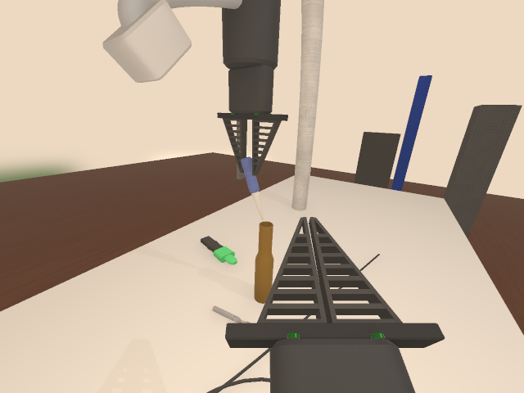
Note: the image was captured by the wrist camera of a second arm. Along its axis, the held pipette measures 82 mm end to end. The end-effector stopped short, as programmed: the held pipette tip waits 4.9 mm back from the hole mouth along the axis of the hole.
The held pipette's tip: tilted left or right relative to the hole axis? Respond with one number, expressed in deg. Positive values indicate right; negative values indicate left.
16
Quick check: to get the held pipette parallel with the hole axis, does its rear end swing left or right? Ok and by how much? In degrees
Right, 16 deg
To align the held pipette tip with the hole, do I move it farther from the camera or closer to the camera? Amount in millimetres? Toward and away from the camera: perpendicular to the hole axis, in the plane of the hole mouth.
Can't tell exactly from this view: somewhere between 9.0 mm closer and 3.0 mm farther. A closer look or another angle would help.
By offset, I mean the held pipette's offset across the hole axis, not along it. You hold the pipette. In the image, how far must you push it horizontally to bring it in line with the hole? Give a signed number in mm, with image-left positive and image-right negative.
-5.2 mm
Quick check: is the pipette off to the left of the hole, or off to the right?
It's off to the left.
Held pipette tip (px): (262, 219)
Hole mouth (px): (266, 224)
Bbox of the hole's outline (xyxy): [260, 221, 272, 227]
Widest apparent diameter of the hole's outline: 12 px
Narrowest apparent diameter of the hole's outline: 6 px
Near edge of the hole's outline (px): (266, 227)
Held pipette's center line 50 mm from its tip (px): (252, 183)
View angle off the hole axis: 63 deg
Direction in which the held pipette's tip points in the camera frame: [0.24, 0.92, 0.31]
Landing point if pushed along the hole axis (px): (262, 222)
